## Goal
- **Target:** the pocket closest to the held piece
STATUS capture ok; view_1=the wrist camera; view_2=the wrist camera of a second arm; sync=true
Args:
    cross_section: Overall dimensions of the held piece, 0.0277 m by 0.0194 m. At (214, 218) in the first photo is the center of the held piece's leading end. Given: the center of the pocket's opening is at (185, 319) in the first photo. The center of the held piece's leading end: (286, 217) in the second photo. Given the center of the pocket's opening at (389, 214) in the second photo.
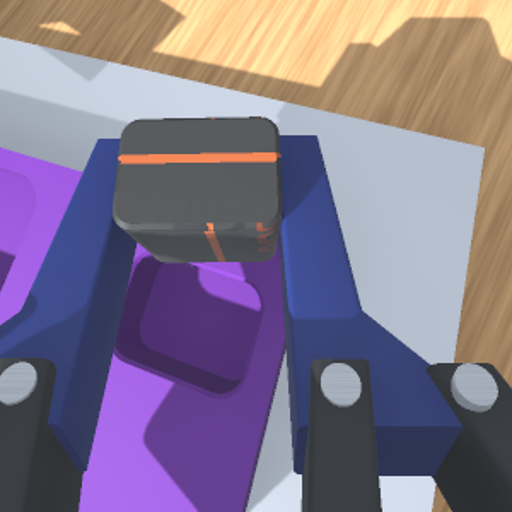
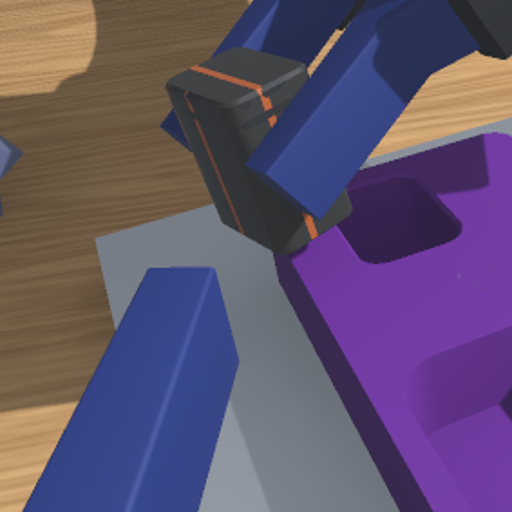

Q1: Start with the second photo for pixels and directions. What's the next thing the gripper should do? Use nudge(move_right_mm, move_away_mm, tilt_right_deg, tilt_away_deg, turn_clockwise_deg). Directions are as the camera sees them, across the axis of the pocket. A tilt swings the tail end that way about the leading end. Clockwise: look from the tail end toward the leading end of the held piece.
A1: nudge(22.3, 4.7, 8, -3, 18)

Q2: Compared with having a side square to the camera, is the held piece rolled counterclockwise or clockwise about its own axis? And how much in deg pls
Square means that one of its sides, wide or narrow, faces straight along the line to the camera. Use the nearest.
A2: counterclockwise, 24°
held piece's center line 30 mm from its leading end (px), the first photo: (200, 176)
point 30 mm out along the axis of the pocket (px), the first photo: (140, 328)
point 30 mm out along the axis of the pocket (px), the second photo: (374, 93)
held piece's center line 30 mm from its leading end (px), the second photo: (239, 91)
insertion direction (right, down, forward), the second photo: [0.07, 0.84, 0.54]
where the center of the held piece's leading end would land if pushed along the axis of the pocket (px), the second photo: (291, 242)
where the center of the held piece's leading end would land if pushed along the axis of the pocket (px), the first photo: (220, 222)

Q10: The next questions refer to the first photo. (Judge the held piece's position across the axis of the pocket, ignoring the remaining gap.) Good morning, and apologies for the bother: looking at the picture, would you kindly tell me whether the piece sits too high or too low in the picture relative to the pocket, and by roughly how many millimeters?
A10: Too high, by 21 mm

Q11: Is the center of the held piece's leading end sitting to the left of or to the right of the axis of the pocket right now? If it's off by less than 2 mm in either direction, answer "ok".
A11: right

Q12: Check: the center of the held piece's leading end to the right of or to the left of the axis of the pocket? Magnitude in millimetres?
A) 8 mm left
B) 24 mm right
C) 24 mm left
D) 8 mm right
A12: D

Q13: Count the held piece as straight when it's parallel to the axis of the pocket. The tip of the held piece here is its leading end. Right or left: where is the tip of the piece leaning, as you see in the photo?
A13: left
